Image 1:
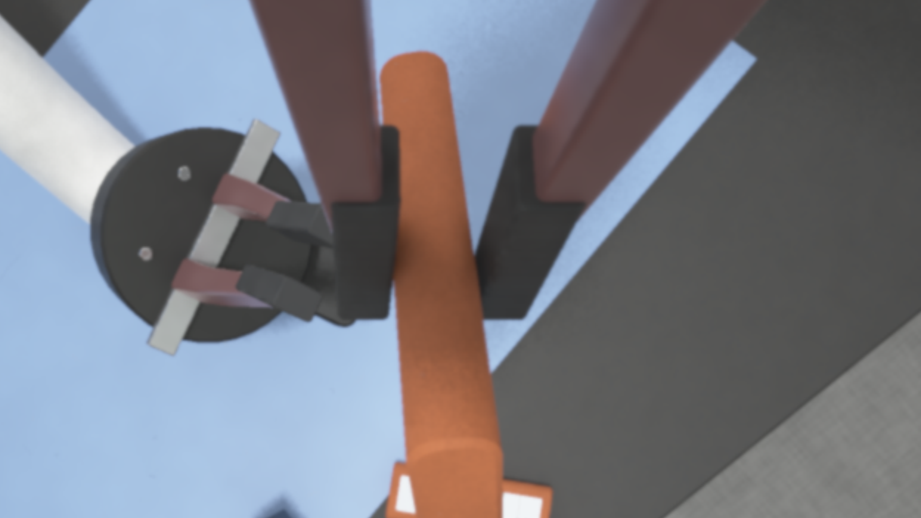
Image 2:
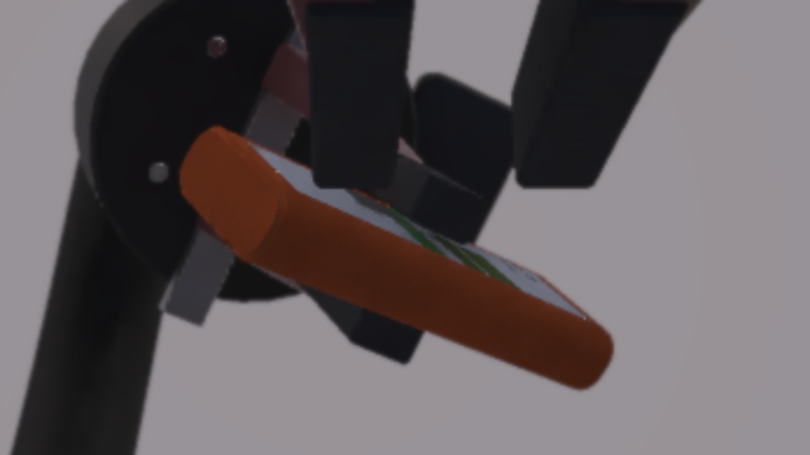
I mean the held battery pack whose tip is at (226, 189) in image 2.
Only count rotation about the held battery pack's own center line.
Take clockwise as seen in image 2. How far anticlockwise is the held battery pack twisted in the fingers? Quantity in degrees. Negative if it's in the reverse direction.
-8
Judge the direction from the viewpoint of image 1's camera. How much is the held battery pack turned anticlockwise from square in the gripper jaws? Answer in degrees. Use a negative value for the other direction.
+8
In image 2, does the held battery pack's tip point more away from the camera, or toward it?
toward
